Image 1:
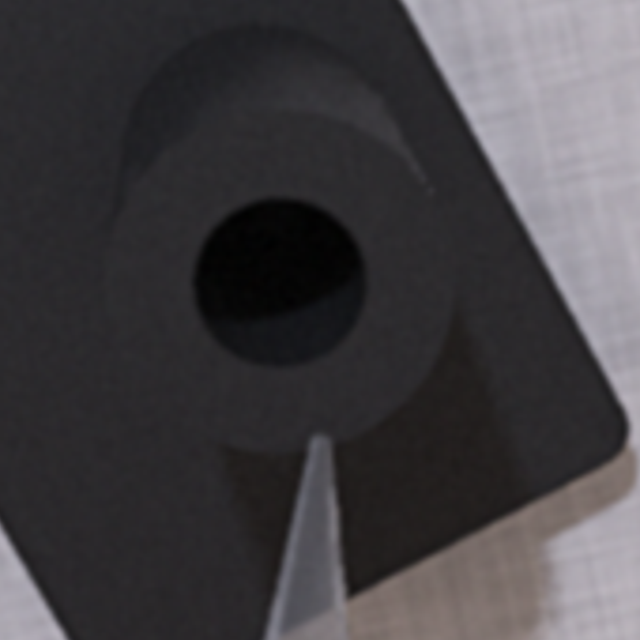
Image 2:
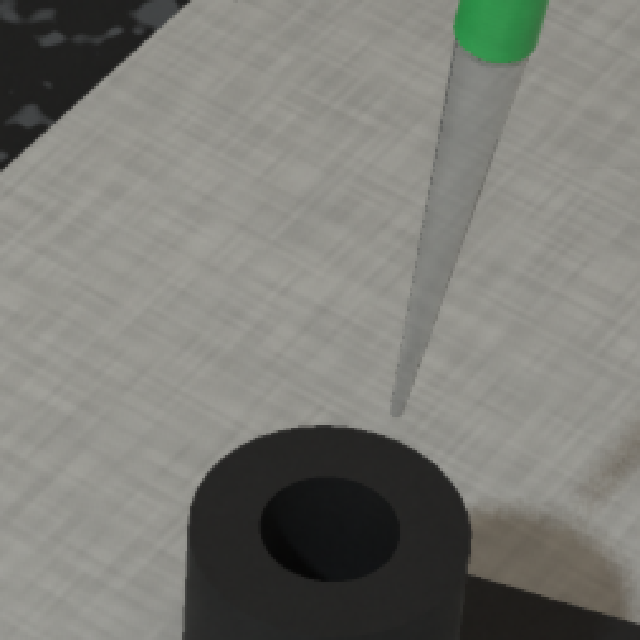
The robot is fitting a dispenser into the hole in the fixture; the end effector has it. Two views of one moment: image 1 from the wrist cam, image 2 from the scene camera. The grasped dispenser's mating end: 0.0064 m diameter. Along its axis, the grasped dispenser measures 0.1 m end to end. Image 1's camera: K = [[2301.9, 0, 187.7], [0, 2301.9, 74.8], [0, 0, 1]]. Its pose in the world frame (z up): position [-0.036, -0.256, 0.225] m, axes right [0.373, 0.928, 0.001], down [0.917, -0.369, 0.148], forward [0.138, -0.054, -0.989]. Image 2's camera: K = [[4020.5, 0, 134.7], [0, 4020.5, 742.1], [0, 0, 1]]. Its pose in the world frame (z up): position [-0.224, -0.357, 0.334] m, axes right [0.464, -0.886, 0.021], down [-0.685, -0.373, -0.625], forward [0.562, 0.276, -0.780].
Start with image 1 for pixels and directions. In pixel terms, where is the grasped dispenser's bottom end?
[321, 442]
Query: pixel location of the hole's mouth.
[280, 283]
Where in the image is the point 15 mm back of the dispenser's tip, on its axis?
[315, 527]
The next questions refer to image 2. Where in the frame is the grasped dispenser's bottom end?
[395, 412]
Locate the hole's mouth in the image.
[329, 528]
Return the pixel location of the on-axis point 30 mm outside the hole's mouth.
[350, 295]
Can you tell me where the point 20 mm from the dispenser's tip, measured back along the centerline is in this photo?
[436, 259]
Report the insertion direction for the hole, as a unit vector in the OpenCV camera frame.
[-0.02, 0.63, 0.78]
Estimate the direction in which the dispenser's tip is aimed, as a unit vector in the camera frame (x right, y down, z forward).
[-0.13, 0.61, 0.79]
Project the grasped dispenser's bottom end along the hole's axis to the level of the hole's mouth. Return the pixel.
[391, 459]
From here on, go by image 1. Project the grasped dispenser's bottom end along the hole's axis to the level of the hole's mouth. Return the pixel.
[316, 416]
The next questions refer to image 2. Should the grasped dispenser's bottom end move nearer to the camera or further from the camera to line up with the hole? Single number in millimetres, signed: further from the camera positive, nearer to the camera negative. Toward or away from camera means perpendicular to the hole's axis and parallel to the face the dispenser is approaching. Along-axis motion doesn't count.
-9.3
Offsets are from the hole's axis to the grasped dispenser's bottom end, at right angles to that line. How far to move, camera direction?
9.3 mm toward the camera.
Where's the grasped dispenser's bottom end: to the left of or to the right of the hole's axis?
right
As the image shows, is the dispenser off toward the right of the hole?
Yes
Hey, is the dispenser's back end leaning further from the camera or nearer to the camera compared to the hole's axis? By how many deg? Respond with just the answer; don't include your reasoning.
0 degrees
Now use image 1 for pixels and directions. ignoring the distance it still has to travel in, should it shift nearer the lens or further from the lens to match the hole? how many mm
nearer the lens, 10.5 mm
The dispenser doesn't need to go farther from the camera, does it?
No, it doesn't.
